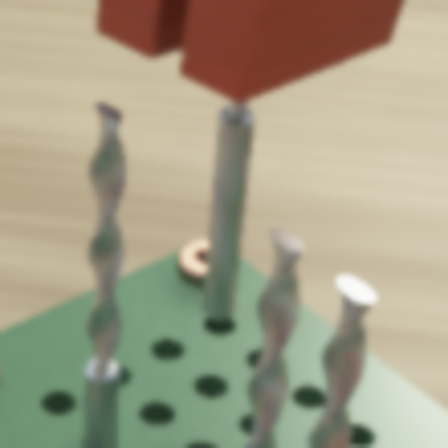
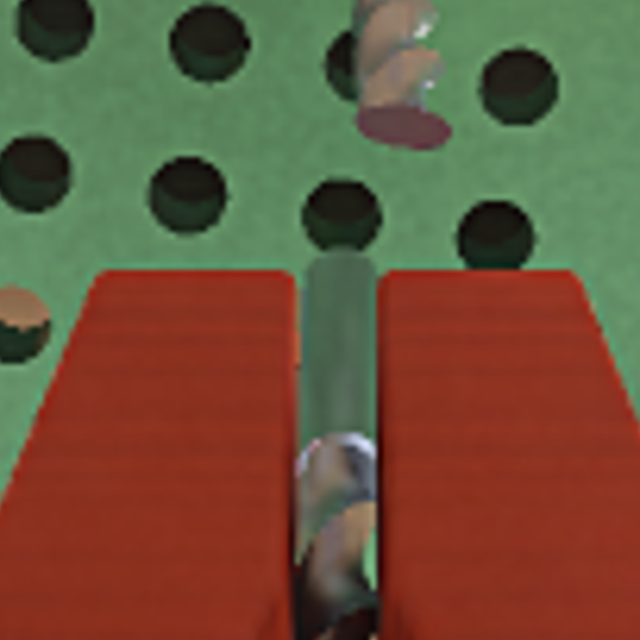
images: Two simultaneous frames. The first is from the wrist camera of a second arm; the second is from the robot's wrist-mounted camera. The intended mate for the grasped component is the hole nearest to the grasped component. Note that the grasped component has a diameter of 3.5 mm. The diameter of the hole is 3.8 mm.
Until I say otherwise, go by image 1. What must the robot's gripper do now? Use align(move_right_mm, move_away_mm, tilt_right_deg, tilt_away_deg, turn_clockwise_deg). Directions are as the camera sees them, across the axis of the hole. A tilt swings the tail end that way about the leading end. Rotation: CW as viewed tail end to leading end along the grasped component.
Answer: align(0.0, 0.1, 0, 0, 0)

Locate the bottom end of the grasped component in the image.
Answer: (218, 311)

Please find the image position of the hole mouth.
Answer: (211, 386)

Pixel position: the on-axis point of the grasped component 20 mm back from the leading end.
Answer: (234, 143)

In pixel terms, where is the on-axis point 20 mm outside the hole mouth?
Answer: (225, 234)

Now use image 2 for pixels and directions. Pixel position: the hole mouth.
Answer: (341, 217)

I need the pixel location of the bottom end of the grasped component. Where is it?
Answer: (341, 283)

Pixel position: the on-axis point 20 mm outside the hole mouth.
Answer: (341, 357)

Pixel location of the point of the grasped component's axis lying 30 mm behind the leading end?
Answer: (342, 553)

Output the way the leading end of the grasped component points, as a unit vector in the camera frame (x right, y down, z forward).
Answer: [-0.01, -0.07, 1.00]

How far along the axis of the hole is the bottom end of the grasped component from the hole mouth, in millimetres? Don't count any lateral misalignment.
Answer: 10.3 mm

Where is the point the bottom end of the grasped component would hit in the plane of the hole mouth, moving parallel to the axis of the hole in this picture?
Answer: (341, 215)

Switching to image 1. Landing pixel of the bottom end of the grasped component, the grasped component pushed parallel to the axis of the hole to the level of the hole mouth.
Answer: (210, 386)
